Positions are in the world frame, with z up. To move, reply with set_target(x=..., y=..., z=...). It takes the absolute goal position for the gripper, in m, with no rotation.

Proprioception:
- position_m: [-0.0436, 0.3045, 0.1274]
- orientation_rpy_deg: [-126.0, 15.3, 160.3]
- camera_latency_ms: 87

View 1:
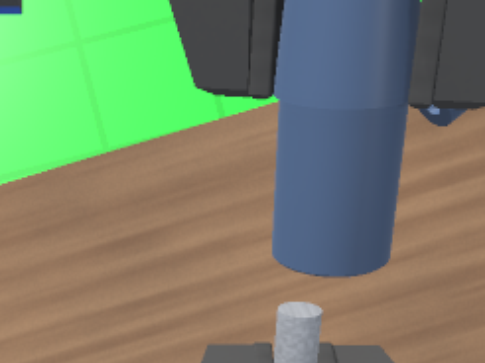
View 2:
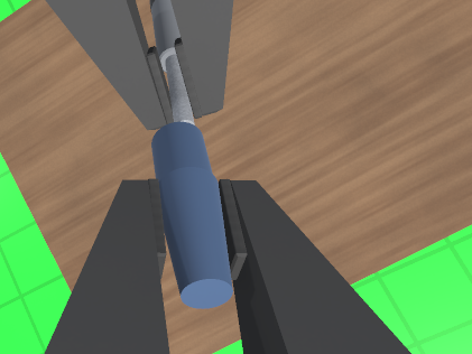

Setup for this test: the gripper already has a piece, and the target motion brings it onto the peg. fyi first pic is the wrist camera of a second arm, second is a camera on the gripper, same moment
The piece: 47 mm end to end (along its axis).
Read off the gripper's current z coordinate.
0.1274
